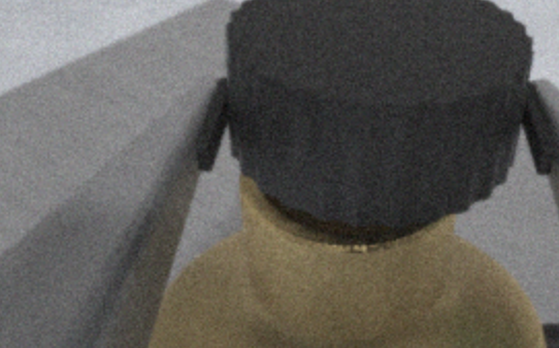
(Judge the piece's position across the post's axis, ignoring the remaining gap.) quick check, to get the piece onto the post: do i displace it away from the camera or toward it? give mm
away from the camera, 5.1 mm
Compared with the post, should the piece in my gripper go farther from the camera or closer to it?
It should go farther from the camera.
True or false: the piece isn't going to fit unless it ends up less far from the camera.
False
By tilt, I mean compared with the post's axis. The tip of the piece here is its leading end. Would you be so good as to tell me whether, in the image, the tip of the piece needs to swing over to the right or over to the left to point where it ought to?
It needs to swing 2° over to the right.
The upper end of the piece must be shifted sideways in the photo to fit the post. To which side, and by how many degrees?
Left, 2°
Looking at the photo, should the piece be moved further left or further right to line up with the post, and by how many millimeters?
Further left, 3.1 mm
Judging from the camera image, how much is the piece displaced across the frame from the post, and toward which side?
3.1 mm toward the right
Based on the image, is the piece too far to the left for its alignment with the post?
No
